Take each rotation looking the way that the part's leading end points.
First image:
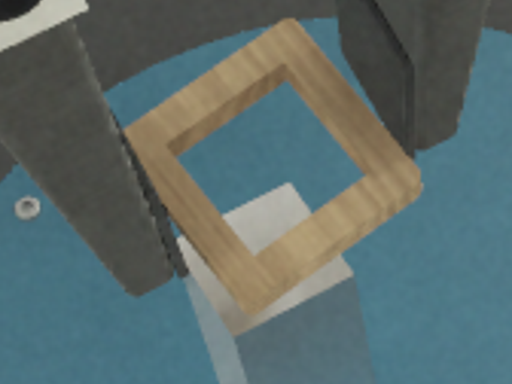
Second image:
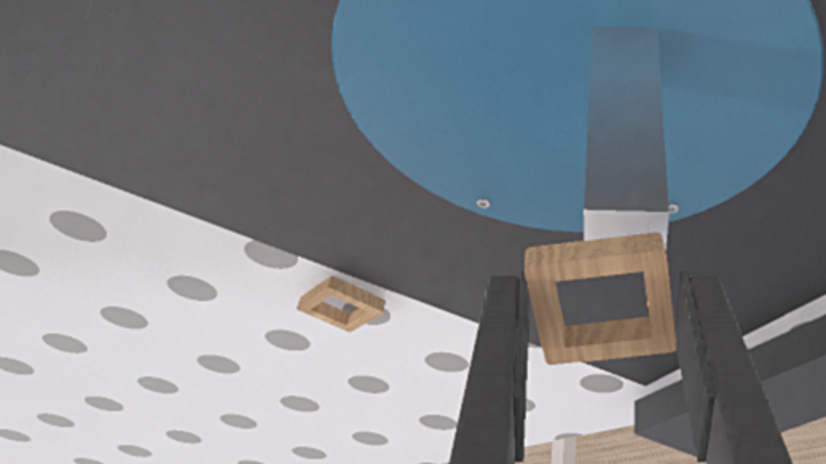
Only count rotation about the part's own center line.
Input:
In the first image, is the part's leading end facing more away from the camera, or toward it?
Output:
Away
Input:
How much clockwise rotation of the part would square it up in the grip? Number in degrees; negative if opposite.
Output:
9
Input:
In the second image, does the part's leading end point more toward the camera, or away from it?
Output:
Away
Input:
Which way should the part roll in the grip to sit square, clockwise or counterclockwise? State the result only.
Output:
Clockwise
